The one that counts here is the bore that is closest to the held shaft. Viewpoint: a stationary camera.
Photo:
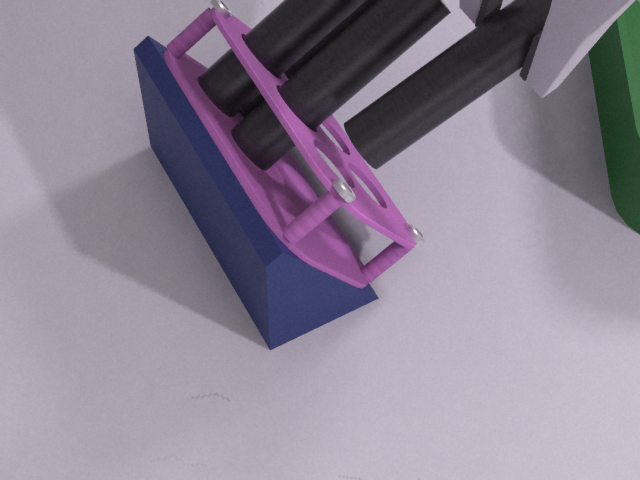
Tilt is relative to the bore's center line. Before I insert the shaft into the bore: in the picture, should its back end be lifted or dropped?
Lifted
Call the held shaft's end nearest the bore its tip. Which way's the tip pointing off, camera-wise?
Away from the camera.
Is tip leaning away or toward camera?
away
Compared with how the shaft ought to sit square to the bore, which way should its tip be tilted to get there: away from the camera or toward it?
Toward it
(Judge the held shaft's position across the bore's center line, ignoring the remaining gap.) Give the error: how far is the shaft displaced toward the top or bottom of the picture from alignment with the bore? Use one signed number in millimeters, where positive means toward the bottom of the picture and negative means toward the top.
+1.0 mm
